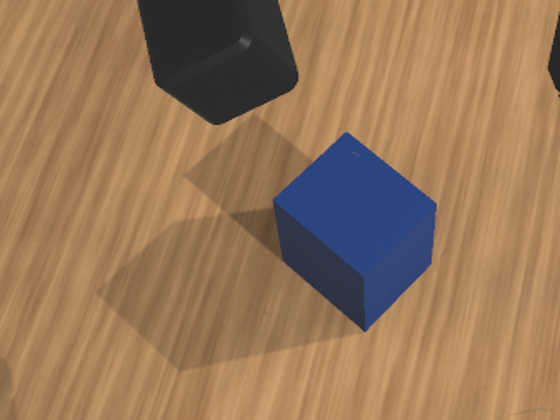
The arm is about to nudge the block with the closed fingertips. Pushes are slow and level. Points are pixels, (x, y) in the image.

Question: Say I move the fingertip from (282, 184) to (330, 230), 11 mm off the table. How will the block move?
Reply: It slides along with almost no turn.
